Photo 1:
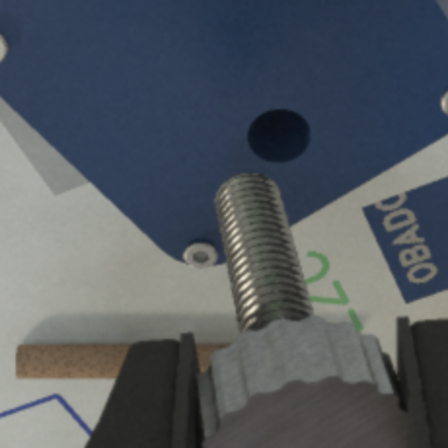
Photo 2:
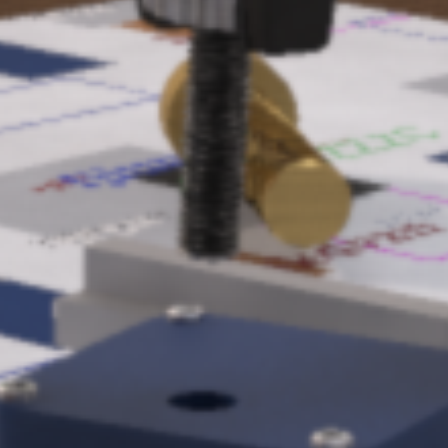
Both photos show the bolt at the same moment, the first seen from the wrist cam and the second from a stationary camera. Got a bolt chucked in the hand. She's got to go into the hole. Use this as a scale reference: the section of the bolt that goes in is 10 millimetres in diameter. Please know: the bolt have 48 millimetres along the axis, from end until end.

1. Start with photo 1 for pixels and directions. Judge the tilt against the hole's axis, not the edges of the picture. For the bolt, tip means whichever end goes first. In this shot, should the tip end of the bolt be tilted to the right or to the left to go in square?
It should be tilted to the right.

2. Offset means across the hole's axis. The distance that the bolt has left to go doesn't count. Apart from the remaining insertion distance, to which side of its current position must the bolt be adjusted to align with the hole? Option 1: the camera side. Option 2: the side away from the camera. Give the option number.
2

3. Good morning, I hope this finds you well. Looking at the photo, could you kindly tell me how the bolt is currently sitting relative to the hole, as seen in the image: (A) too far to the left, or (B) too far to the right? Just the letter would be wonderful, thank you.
A
